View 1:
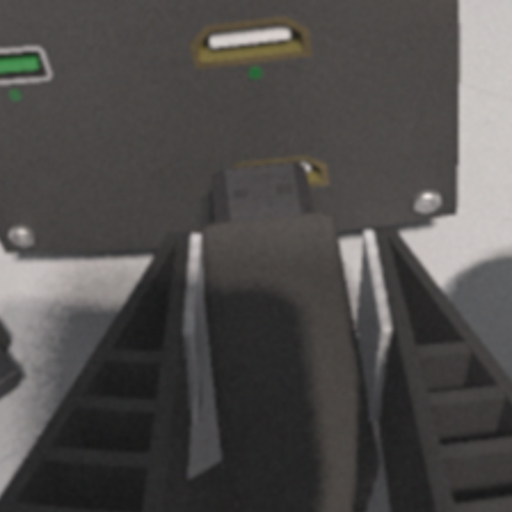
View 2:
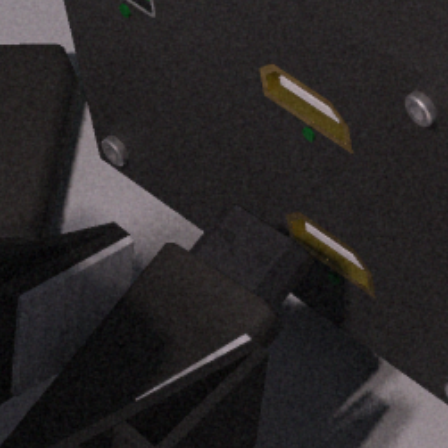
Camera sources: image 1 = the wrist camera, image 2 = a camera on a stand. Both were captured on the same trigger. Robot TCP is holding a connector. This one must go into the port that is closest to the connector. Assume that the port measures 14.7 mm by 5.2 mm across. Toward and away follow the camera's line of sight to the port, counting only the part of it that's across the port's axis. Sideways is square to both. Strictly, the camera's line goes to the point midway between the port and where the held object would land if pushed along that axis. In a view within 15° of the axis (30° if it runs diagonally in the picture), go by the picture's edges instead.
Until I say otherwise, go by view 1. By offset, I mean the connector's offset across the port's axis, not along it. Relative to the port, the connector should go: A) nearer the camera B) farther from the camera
B
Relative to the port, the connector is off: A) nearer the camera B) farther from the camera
A
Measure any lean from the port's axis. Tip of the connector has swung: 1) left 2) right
1
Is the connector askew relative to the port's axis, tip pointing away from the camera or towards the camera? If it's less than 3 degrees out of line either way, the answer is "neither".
Towards
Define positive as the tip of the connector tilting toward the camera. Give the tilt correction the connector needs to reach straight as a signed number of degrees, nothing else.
-18
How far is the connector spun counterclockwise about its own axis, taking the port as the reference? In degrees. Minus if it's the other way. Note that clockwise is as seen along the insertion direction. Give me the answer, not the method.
-8
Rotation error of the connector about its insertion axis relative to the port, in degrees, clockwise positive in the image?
+8
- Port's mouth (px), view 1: [274, 175]
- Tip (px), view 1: [258, 171]
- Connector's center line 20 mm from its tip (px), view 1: [276, 300]
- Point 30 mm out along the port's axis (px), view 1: [280, 331]
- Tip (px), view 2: [270, 228]
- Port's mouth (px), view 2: [329, 249]
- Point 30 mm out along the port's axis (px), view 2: [157, 378]
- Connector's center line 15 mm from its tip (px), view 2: [198, 318]
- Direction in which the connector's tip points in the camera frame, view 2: [0.57, -0.75, 0.33]
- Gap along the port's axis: 7.7 mm
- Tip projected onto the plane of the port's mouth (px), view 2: [314, 196]
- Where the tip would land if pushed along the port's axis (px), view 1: [257, 135]
